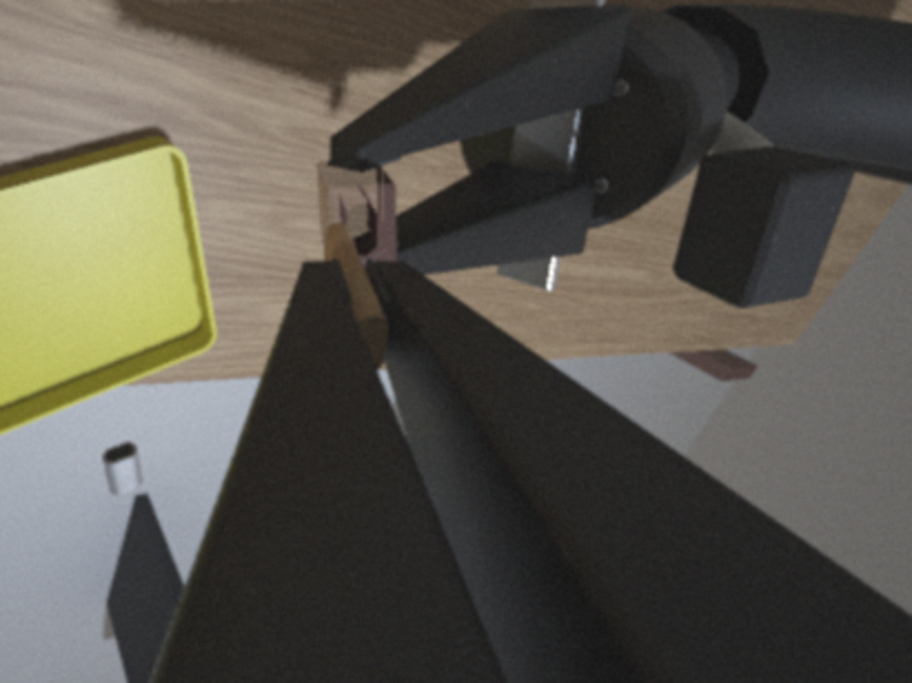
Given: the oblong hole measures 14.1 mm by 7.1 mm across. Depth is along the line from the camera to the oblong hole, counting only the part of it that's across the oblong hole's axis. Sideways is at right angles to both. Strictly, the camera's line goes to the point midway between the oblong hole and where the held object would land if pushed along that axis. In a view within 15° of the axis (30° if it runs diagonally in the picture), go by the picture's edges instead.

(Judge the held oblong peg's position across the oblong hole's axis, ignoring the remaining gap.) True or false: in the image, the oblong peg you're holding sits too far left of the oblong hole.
True

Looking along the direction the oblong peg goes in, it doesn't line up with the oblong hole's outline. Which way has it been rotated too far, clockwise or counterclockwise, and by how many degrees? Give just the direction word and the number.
clockwise 6

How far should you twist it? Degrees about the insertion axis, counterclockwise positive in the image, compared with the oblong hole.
+6
